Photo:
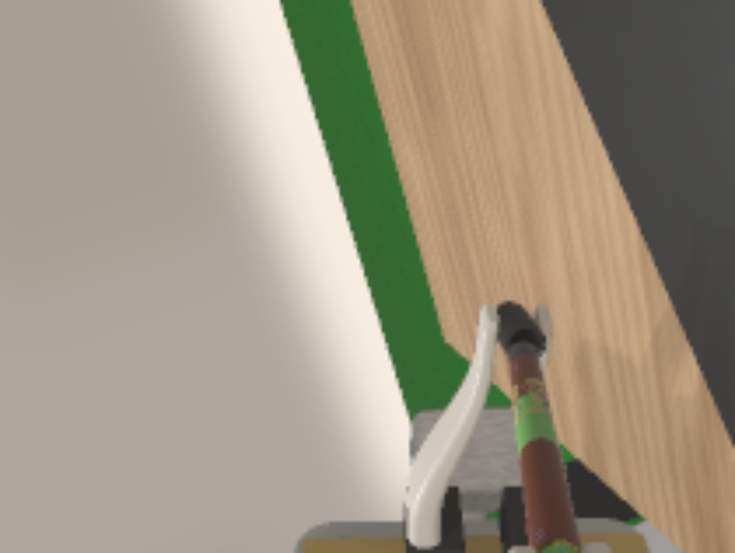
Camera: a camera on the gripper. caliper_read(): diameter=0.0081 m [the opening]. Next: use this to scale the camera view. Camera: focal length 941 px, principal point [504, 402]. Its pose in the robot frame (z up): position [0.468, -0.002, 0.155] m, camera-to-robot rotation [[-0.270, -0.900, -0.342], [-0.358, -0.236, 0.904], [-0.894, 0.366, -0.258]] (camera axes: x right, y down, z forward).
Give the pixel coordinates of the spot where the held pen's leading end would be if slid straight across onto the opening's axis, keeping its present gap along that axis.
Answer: [535, 359]

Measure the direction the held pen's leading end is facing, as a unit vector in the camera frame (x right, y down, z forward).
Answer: [-0.03, -0.32, 0.95]

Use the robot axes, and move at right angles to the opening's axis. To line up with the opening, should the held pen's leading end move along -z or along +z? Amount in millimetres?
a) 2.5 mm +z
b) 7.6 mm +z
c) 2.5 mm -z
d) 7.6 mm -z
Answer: c

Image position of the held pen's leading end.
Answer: [522, 355]

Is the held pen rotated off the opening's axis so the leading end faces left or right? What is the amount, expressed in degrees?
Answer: right, 7°

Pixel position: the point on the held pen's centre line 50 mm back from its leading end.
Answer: [535, 430]

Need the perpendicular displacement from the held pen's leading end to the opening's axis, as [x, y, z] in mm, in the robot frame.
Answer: [-1.9, -0.6, -2.5]

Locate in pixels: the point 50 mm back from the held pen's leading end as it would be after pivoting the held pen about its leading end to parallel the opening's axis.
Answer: [569, 427]

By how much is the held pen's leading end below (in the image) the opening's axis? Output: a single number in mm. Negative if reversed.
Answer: -1.2

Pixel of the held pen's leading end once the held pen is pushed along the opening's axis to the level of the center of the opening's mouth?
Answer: [513, 340]

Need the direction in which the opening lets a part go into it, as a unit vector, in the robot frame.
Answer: [0.00, 0.98, -0.22]
